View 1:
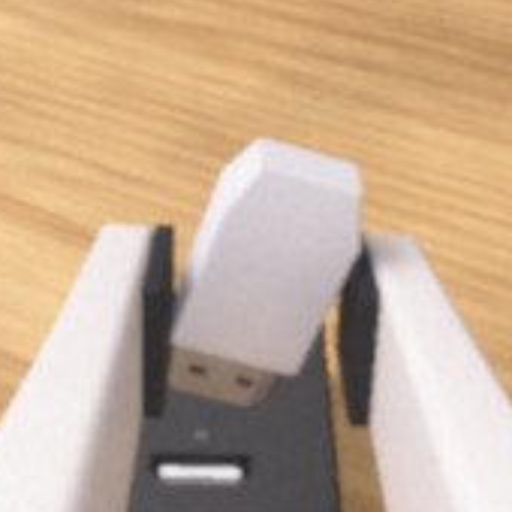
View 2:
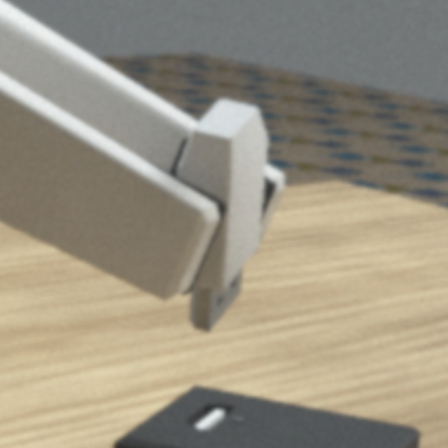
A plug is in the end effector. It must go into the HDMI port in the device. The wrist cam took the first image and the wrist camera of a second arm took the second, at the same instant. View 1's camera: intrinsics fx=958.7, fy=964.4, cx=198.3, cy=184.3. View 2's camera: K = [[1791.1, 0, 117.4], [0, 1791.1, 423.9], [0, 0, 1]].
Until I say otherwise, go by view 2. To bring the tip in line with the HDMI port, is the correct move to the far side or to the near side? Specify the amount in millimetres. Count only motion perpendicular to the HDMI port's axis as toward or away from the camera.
Far side, 1 mm

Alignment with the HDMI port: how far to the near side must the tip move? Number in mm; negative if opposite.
-1

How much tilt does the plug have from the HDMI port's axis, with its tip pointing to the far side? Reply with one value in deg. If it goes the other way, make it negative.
18

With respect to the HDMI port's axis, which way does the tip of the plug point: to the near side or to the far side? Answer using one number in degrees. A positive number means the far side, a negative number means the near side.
18

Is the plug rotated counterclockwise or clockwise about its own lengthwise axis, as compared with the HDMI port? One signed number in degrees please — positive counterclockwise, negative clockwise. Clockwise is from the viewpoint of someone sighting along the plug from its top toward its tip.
-1

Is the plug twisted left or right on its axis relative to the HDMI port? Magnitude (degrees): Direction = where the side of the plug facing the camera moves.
Left, 1°

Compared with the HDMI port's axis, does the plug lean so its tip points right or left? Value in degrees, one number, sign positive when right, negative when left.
1
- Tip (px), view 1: [211, 385]
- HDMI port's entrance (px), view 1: [200, 468]
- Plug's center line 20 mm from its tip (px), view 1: [262, 271]
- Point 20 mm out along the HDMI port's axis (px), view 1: [200, 376]
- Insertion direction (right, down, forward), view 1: [0.00, 0.78, 0.63]
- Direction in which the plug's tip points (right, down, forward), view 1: [-0.30, 0.79, 0.54]
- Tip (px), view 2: [212, 310]
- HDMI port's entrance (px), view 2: [209, 415]
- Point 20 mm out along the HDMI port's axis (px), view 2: [219, 302]
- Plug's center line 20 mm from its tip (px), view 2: [220, 205]
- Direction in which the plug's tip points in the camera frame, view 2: [-0.03, 0.80, 0.59]
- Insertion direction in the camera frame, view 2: [-0.07, 0.94, 0.32]
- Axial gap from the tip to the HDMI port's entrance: 19 mm
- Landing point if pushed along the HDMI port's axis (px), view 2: [203, 416]
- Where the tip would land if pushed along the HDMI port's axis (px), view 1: [209, 472]
